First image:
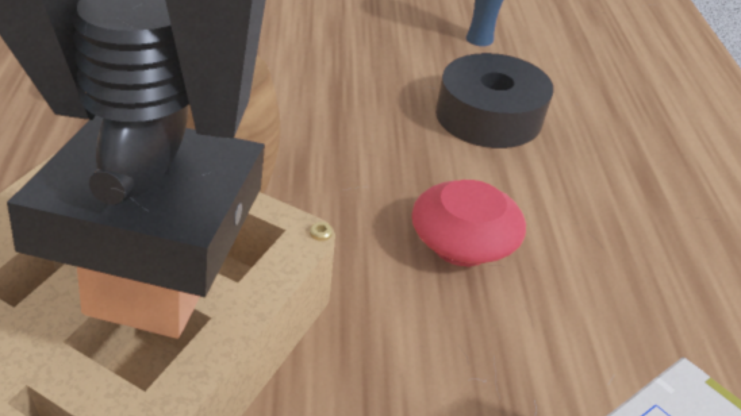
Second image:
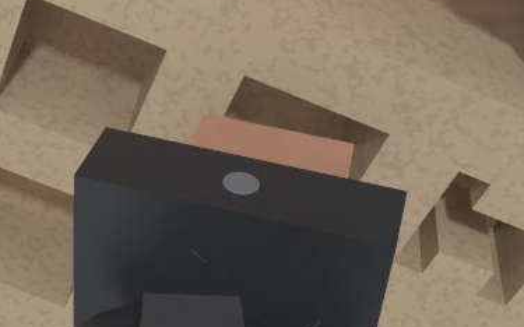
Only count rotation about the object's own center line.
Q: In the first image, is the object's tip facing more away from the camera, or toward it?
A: away
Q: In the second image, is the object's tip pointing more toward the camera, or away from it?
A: away
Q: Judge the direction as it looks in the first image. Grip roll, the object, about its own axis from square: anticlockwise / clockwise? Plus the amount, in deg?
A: 1° anticlockwise
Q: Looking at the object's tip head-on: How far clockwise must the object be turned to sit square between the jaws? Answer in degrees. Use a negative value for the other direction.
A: -1
